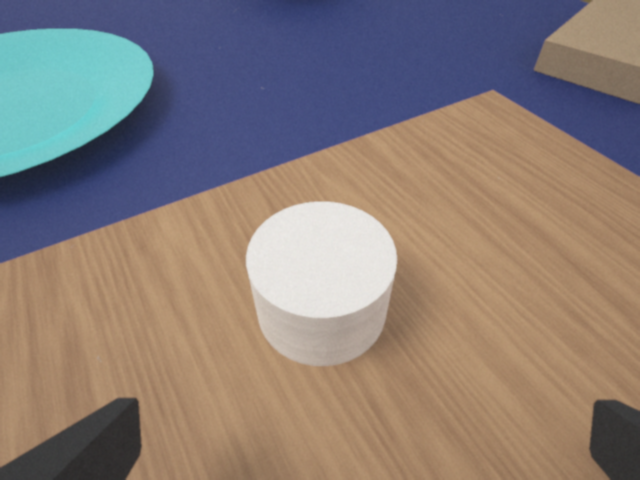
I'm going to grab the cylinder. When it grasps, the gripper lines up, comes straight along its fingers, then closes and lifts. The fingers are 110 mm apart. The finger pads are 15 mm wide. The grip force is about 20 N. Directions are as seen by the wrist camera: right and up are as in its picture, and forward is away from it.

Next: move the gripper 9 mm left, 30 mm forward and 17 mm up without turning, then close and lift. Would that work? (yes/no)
no

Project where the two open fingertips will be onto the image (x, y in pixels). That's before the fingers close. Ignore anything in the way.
(151, 329) and (499, 330)

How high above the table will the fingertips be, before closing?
25 mm
